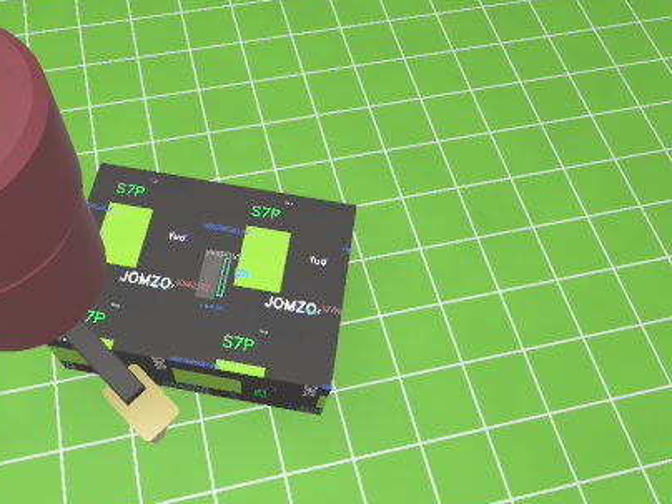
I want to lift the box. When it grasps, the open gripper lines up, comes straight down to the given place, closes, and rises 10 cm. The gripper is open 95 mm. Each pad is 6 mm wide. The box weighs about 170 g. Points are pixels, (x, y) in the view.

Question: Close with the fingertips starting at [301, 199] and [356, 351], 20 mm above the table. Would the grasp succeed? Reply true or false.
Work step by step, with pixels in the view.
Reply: Way in: clear.
The fingers overlap it by 30 mm from their tips.
They meet a corner or a slope.
That's too steep for friction to hold.
Answer: false
